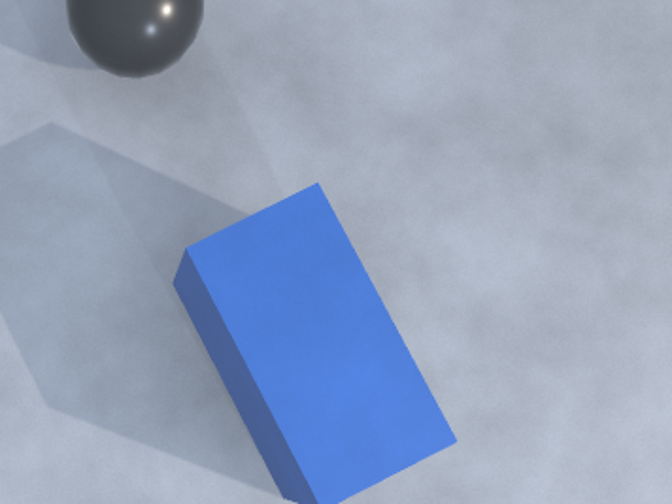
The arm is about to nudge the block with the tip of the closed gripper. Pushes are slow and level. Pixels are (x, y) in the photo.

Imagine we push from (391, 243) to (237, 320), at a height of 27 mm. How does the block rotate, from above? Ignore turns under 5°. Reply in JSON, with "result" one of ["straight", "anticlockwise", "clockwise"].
{"result": "anticlockwise"}

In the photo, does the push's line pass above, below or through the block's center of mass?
Above it

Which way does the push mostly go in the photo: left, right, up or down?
left
